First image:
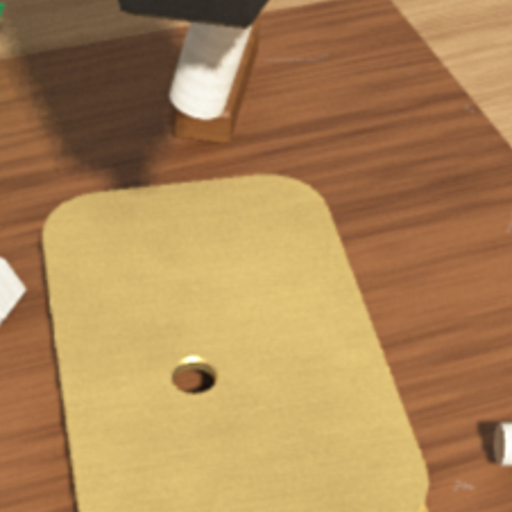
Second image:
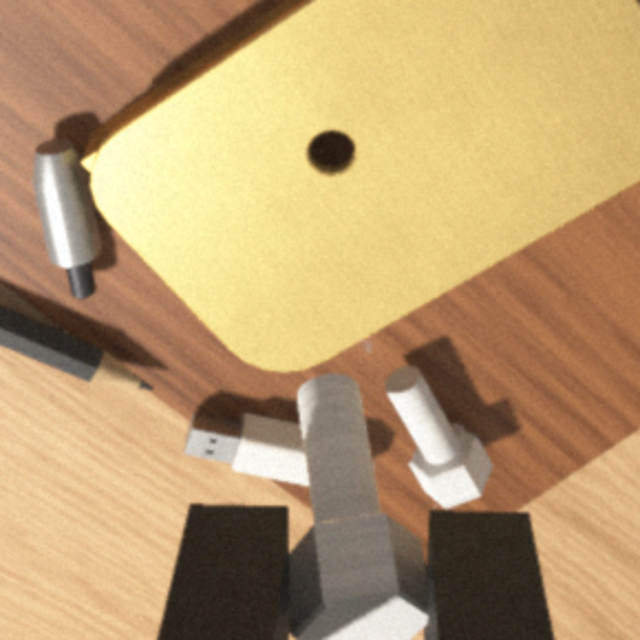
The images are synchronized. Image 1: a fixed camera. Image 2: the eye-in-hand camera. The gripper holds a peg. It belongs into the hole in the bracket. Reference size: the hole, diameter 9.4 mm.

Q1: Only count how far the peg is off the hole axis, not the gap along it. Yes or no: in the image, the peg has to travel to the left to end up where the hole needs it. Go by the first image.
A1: Yes

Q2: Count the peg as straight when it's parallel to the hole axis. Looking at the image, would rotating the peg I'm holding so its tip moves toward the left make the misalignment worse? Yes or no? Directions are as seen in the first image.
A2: Yes

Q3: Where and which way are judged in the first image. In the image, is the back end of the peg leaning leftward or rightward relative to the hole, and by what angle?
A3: Rightward, 15°

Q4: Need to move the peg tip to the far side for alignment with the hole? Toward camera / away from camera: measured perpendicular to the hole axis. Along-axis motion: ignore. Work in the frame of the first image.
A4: Yes

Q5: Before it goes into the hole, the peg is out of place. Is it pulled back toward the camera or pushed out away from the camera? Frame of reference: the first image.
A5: Pulled back
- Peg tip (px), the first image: x=197, y=100
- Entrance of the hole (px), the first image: x=194, y=375
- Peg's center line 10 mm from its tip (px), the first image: x=214, y=45
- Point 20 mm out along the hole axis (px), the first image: x=193, y=307
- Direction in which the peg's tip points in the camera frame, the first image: [-0.28, 0.57, 0.77]
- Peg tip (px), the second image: x=328, y=393
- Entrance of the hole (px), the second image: x=332, y=153
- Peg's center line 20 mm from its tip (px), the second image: x=347, y=518
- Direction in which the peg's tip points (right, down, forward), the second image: [-0.13, -0.69, 0.72]
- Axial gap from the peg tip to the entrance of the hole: 68.9 mm
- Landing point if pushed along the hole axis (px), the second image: x=320, y=162
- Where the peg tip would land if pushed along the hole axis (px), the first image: x=198, y=386
